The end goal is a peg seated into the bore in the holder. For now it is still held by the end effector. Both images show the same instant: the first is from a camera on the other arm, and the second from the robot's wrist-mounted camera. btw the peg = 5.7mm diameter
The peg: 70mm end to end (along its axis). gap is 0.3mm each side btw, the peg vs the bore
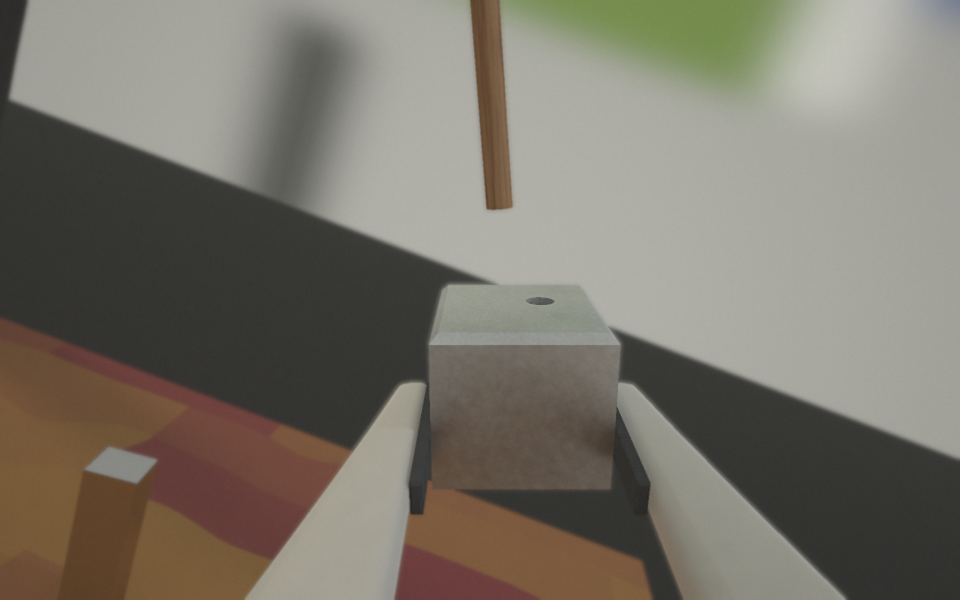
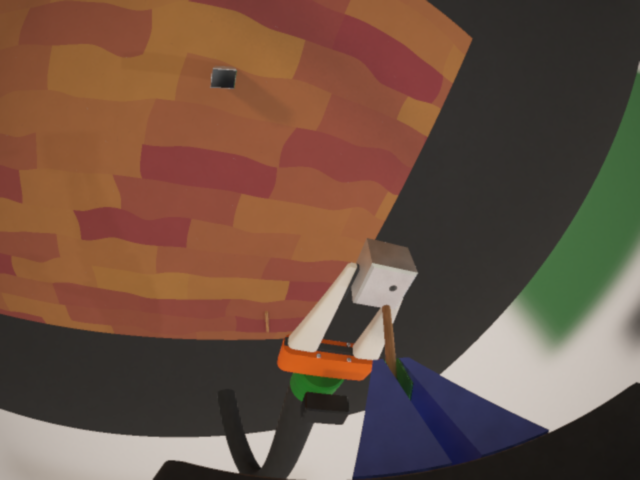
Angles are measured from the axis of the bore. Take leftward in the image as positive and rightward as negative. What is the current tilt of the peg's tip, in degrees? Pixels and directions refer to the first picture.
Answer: -5°

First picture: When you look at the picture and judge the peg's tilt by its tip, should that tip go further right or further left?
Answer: The tip should go further left.

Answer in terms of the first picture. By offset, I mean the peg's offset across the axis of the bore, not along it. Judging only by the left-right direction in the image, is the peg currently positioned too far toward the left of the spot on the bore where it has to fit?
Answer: Yes

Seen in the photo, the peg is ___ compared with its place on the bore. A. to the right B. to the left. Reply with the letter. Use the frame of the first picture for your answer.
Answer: B

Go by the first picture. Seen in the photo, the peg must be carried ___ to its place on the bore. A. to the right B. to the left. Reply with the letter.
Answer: A
